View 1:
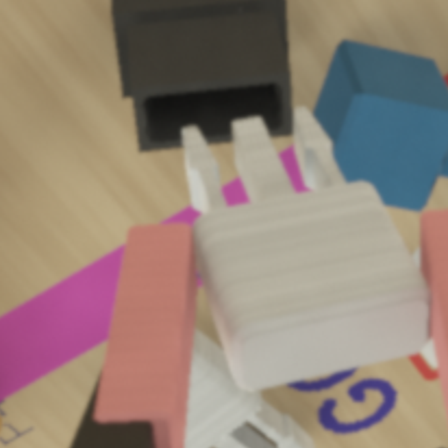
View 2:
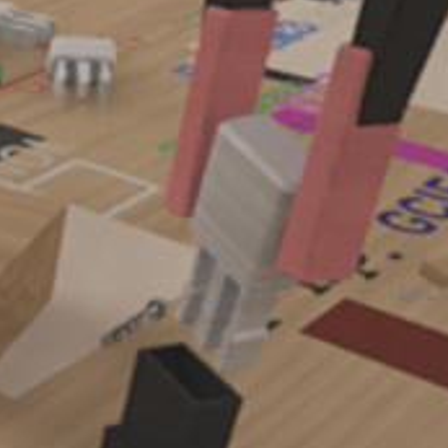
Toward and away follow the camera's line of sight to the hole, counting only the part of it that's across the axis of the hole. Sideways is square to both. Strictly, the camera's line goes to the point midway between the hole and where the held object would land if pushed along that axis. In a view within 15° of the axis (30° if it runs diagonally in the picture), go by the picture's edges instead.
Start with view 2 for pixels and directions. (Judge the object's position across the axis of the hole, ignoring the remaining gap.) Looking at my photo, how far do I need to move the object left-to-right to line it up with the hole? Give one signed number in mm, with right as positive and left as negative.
-3 mm

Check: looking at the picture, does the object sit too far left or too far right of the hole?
Too far right

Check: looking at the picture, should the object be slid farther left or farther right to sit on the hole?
Farther left

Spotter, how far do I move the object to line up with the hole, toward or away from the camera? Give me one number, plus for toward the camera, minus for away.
-2 mm

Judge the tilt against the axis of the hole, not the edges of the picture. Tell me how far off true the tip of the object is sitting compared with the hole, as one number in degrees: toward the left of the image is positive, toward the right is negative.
2°

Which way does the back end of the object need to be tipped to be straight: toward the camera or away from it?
The back end needs to be tipped away from the camera.
